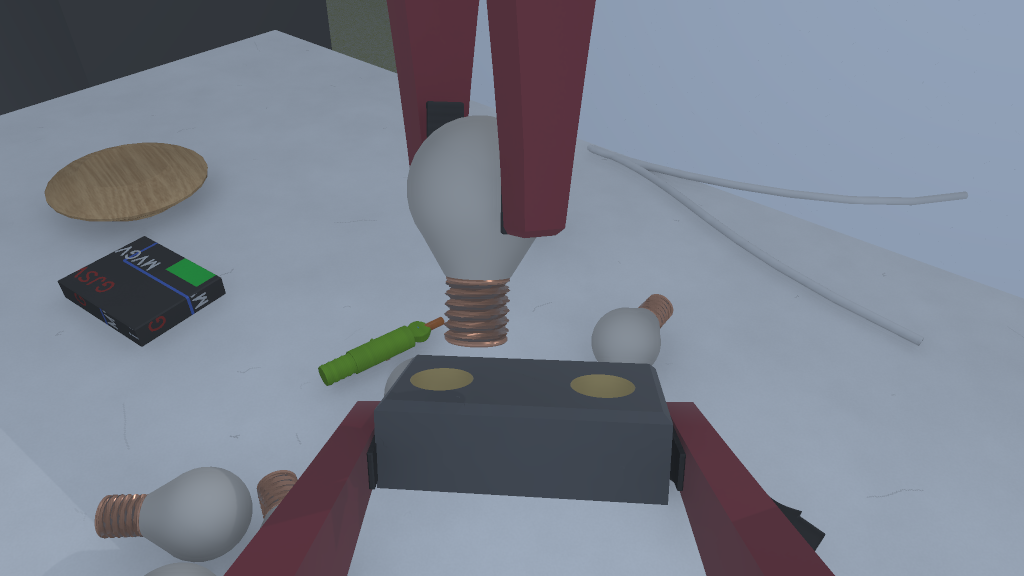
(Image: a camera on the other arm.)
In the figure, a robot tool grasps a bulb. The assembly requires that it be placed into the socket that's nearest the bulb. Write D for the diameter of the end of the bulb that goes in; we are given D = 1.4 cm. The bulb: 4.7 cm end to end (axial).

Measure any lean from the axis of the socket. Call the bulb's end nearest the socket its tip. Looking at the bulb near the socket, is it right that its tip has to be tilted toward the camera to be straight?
No
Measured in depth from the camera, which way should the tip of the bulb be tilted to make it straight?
Away from the camera
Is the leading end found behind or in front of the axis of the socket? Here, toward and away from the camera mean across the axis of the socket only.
in front
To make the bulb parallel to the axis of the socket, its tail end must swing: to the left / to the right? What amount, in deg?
2° left
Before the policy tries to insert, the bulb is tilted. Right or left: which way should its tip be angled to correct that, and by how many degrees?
Right, 2 degrees
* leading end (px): (476, 340)
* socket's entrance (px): (441, 378)
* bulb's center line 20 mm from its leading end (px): (478, 247)
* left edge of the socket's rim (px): (410, 379)
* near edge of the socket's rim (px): (441, 390)
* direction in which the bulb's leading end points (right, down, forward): [-0.03, 0.99, 0.15]
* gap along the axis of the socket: 12.0 mm
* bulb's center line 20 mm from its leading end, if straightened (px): (475, 248)
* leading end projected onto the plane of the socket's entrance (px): (476, 393)
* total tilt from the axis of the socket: 5°
